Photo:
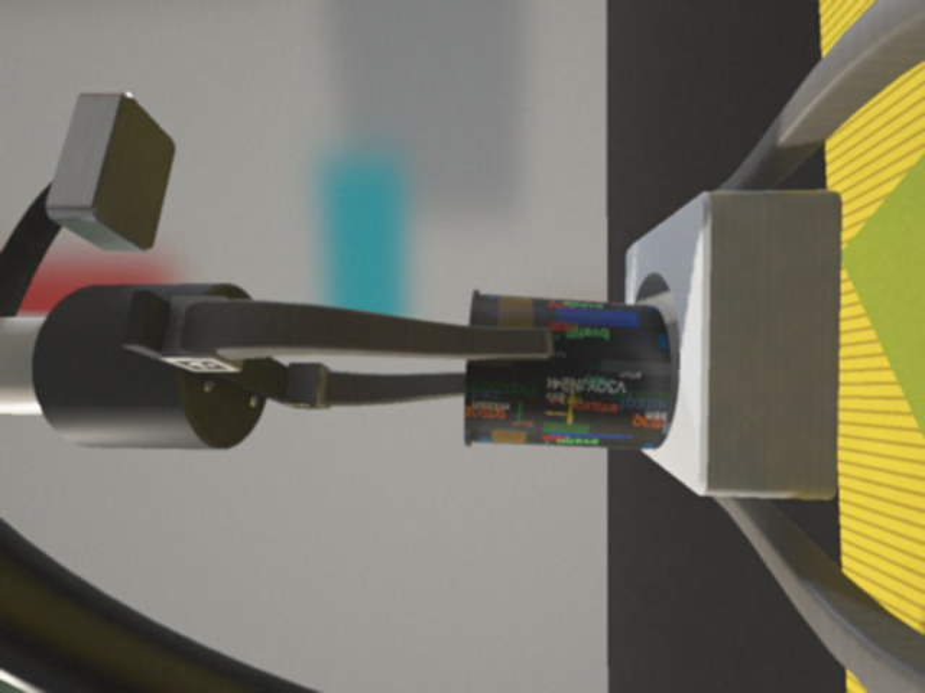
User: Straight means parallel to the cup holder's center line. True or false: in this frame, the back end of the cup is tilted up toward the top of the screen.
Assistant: True

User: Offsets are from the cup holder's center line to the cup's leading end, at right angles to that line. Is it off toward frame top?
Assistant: No

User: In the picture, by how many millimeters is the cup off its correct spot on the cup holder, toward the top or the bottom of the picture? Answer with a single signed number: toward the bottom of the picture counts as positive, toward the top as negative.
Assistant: +6 mm
